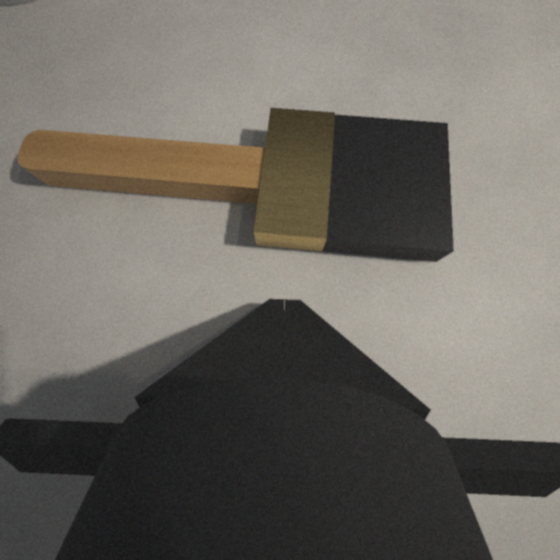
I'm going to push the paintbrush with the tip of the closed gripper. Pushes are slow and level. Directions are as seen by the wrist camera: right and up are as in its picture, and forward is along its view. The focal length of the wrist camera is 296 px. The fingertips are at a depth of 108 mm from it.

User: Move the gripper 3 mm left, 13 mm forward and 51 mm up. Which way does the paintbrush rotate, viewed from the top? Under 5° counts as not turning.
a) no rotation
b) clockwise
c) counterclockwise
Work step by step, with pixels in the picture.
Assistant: The push goes from [284, 307] to [277, 178].
In the picture, it goes mostly up.
The center of mass is at [277, 177].
The push's line passes through the center of mass.
Pushing up, through the center of mass, slides it with almost no turn.
Answer: a
